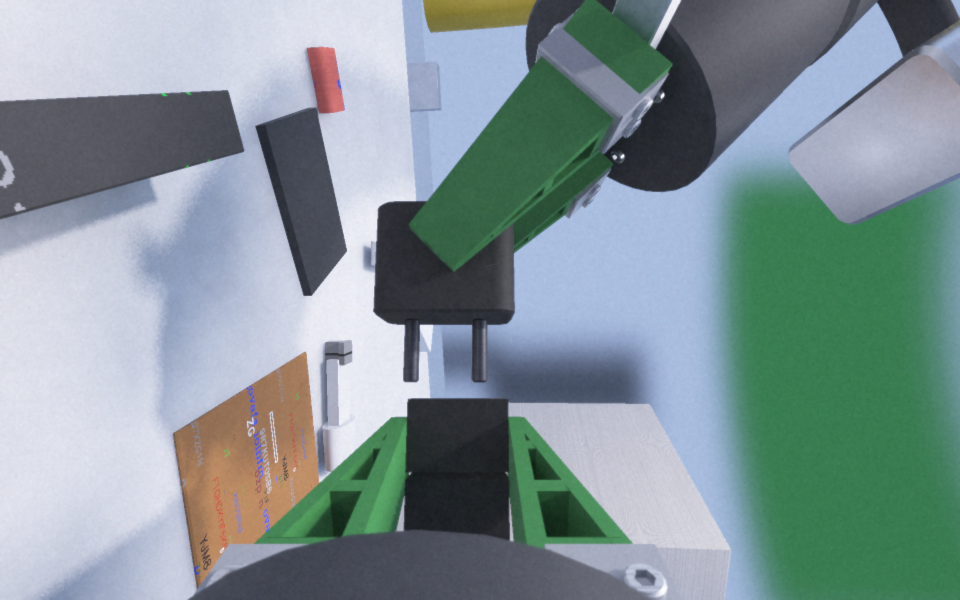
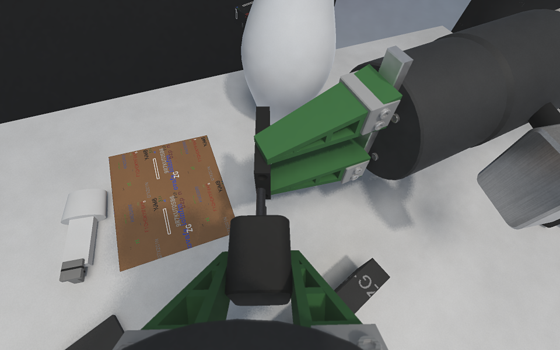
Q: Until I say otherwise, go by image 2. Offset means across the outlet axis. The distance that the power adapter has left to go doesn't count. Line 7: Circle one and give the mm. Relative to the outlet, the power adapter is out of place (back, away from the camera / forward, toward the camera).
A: Back, away from the camera, 3.8 mm
